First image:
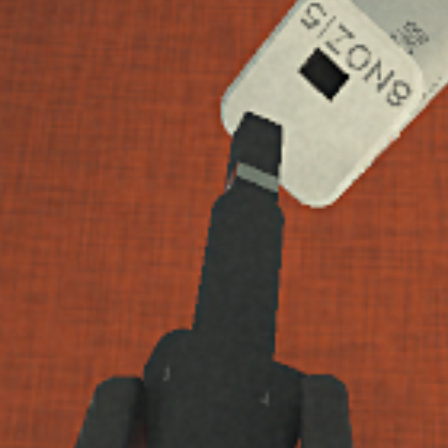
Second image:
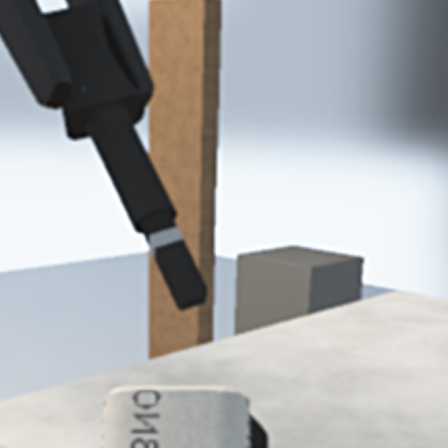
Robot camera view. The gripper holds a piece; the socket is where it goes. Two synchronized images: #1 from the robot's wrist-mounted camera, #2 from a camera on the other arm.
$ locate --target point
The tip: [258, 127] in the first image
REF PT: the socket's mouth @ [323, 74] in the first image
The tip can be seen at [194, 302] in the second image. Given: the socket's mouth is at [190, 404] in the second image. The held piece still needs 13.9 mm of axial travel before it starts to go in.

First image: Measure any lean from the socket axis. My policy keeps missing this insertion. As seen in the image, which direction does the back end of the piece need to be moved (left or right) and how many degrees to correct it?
Left, 19 degrees
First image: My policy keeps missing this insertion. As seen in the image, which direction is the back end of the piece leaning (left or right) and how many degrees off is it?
Right, 19 degrees
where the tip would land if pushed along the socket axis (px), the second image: [191, 408]
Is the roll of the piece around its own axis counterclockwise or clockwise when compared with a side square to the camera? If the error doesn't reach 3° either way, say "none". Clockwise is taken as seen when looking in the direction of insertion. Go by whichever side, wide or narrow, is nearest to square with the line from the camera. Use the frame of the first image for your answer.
clockwise
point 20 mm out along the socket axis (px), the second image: [194, 253]
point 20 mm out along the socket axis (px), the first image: [242, 136]
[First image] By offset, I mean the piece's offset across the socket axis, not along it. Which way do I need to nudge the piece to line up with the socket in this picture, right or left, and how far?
Right, 1 mm
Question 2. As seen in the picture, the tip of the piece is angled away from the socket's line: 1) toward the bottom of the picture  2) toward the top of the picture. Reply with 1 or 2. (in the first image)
2
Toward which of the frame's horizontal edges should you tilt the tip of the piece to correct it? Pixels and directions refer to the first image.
Toward the bottom edge
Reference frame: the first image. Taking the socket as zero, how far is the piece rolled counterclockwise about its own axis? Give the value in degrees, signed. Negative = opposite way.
9
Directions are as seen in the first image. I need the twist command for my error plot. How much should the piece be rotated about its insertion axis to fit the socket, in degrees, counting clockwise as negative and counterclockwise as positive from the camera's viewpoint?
-9°
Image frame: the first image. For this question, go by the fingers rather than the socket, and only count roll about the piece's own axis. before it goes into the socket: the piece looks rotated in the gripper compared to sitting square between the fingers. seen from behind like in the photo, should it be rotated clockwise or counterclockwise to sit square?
counterclockwise
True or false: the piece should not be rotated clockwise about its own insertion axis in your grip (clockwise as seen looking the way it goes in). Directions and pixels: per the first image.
True
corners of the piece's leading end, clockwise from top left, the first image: [247, 110], [280, 124], [269, 144], [236, 131]
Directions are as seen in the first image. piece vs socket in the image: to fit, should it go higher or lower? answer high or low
high
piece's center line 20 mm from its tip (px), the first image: [240, 275]
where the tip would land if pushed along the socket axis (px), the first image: [313, 85]
